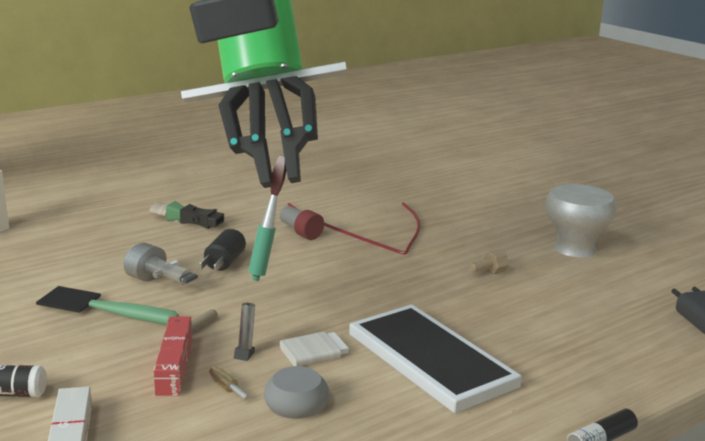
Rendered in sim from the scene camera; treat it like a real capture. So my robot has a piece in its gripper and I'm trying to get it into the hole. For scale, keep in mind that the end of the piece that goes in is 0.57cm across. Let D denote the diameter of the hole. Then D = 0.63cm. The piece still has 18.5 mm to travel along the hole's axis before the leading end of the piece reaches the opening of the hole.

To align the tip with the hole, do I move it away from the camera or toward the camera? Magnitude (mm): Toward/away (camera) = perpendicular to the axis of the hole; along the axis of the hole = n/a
Unclear from this view: probably between 8.0 mm toward and 5.0 mm away. A closer look or another angle would help.
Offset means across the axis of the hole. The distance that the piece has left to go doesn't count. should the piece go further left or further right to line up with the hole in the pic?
further left
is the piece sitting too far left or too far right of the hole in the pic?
too far right
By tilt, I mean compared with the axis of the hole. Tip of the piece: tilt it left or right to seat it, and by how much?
Right by 7°
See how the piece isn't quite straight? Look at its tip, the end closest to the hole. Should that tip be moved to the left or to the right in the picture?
Right
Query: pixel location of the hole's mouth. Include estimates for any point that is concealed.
(248, 304)
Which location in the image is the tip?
(255, 279)
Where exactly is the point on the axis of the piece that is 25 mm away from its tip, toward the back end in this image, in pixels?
(263, 246)
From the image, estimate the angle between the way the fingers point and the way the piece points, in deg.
28
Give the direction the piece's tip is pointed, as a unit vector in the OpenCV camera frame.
[-0.23, 0.96, 0.14]
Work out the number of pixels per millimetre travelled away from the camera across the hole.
0.3
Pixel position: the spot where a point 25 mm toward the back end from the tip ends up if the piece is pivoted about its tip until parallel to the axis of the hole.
(258, 245)
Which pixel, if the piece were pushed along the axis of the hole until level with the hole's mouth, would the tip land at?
(253, 305)
